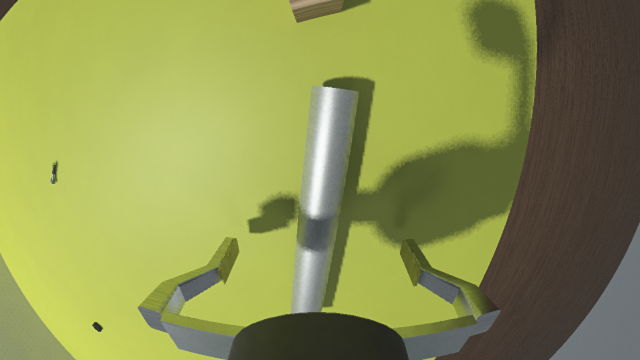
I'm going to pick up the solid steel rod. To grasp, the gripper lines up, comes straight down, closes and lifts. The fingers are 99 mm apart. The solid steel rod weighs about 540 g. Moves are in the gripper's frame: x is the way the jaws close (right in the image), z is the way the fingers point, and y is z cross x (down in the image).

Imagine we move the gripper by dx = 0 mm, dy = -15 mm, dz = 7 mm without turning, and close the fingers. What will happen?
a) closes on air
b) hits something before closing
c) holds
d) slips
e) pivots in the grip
c

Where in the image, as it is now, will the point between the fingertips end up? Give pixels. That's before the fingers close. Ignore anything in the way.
[319, 221]

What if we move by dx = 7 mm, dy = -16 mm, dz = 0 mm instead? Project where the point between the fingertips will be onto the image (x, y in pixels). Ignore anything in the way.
[332, 224]

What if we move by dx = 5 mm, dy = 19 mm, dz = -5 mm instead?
[327, 277]
